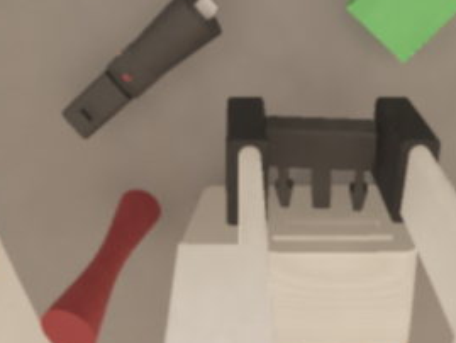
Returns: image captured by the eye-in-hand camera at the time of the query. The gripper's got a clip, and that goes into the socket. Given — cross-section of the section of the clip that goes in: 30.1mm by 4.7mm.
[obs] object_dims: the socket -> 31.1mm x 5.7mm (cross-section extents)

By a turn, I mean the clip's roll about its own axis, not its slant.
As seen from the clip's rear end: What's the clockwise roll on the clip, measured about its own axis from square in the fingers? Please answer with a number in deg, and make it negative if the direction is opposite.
11
